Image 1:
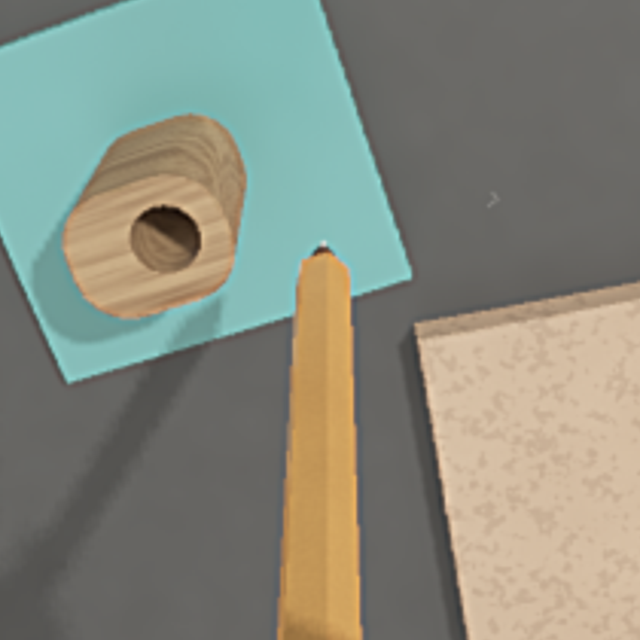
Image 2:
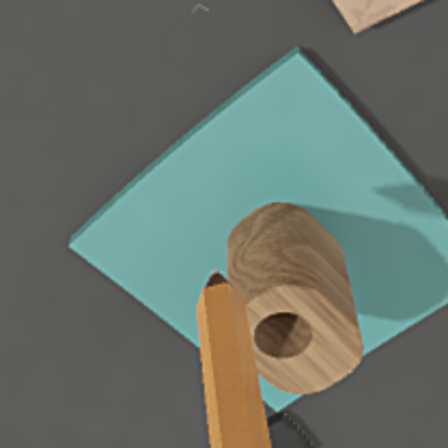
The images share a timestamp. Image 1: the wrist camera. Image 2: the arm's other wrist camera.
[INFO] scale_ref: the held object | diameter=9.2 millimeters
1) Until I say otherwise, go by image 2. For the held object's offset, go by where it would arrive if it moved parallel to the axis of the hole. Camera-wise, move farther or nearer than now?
Farther

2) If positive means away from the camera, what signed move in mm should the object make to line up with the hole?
+26 mm

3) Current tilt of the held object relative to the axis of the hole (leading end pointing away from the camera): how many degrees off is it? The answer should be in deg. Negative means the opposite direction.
1

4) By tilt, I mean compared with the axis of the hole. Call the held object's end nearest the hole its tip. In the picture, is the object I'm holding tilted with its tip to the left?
Yes

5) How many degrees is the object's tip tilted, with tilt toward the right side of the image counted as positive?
-4°
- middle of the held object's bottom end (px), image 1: x=323, y=244
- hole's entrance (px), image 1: x=165, y=239
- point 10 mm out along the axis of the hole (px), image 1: x=158, y=259
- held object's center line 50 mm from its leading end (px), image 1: x=321, y=399
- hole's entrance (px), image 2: x=283, y=335
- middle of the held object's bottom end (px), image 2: x=215, y=270
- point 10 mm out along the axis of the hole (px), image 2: x=285, y=361
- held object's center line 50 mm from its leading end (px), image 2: x=237, y=425
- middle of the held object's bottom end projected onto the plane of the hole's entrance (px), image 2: x=215, y=242
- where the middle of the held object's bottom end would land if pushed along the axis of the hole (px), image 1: x=322, y=220
